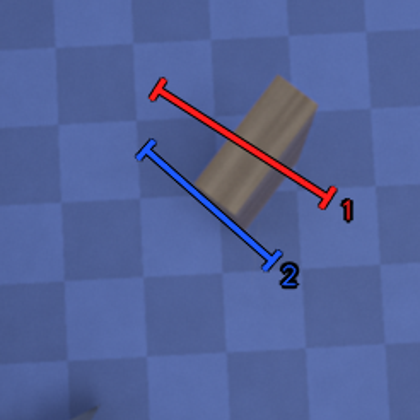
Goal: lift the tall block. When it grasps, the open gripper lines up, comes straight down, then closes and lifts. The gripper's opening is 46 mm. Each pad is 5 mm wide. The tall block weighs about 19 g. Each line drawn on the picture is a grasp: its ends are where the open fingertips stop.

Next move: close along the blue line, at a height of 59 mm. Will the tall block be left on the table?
No
